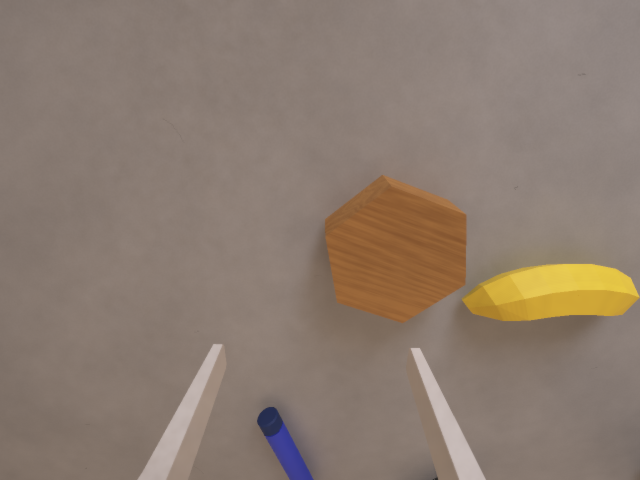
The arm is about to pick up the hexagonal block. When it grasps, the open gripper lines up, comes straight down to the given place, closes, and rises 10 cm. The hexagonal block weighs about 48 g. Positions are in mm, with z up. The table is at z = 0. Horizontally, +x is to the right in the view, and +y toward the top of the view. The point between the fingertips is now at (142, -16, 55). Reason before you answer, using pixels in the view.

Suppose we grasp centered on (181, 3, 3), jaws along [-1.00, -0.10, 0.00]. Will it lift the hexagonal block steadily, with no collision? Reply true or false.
Open fingertips: (321, 262) and (462, 251)
Their height above the table: 3 mm
Way in: clear.
The fingers overlap it by 20 mm from their tips.
Width at the pads: 64 mm
Once gripped, the pads press on it about 5° from head-on.
Weight: about 48 g
Center of mass: (392, 250), 8 mm horizontally from the middle of where it's gripped
The pads can hold that.
Answer: true
